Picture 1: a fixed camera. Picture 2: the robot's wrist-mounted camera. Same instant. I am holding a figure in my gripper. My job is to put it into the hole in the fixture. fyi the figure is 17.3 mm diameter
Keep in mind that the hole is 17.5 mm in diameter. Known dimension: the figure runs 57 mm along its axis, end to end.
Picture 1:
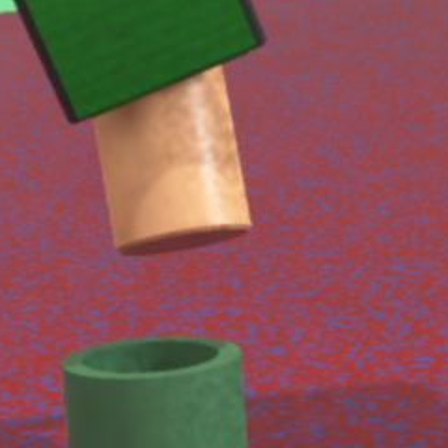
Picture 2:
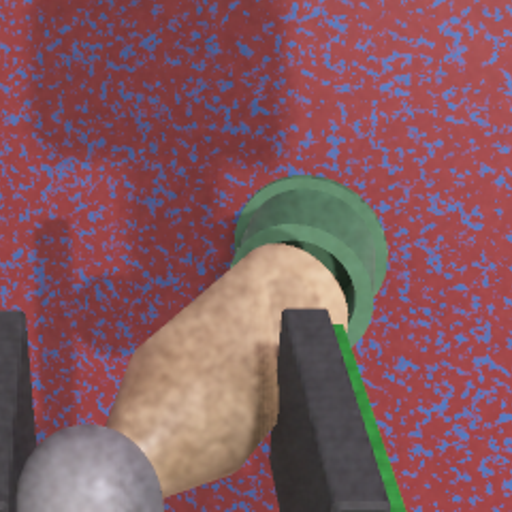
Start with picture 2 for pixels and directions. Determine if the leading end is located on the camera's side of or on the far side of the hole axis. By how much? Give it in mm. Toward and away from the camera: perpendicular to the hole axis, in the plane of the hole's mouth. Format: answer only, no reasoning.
Camera's side, 5 mm

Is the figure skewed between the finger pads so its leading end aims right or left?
Right

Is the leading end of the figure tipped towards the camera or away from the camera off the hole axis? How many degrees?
Towards, 8°

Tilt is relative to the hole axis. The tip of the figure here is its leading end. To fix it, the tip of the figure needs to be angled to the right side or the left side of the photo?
It needs to be angled to the left side.

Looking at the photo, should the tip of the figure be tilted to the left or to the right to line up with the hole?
To the left.

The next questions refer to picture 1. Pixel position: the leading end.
(184, 242)

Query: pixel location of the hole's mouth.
(150, 356)

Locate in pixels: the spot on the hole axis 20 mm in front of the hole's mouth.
(138, 202)

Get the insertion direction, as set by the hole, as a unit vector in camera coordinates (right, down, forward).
[0.08, 0.98, 0.17]

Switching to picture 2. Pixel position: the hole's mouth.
(298, 292)

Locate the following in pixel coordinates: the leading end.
(291, 299)

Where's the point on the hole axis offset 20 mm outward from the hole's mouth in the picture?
(284, 352)

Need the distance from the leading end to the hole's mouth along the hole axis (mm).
14 mm

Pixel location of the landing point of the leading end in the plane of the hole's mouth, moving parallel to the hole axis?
(300, 261)

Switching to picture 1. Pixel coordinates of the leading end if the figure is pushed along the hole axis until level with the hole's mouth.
(192, 353)

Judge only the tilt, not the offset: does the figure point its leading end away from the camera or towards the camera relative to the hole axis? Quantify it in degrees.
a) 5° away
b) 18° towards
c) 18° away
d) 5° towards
b

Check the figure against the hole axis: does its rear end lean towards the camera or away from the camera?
Away
